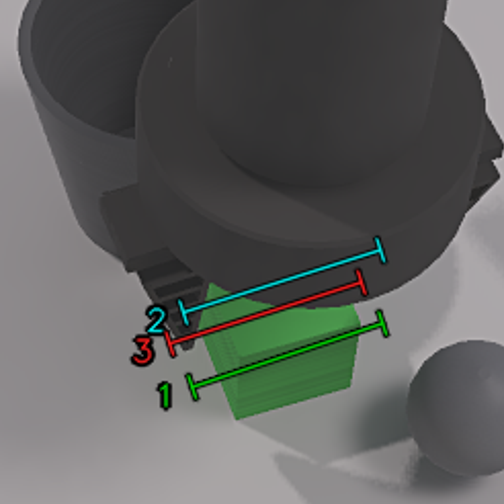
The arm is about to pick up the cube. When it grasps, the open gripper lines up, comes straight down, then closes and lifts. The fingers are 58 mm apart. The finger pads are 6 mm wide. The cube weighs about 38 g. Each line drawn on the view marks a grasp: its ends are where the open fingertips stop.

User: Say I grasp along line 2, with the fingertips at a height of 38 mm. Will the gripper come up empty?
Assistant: Yes
